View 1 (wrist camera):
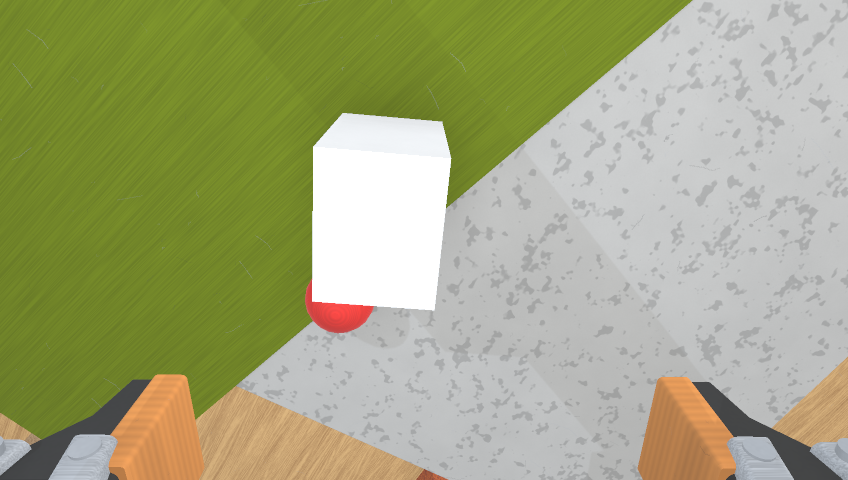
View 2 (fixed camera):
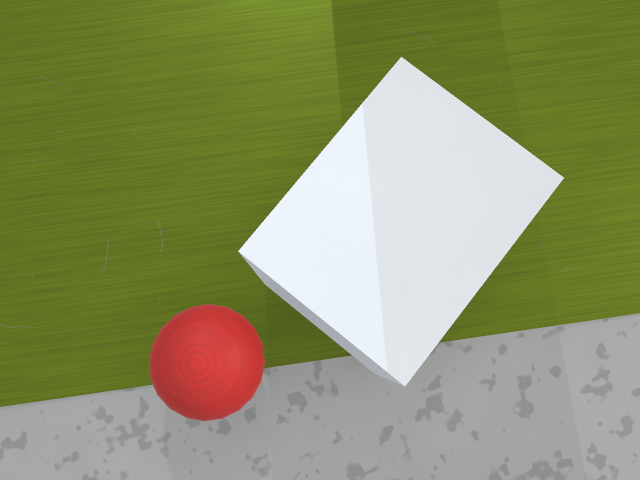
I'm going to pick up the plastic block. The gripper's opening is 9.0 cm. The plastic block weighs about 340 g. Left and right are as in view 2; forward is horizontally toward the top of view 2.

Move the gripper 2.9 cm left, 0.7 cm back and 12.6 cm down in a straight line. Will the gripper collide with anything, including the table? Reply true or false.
false
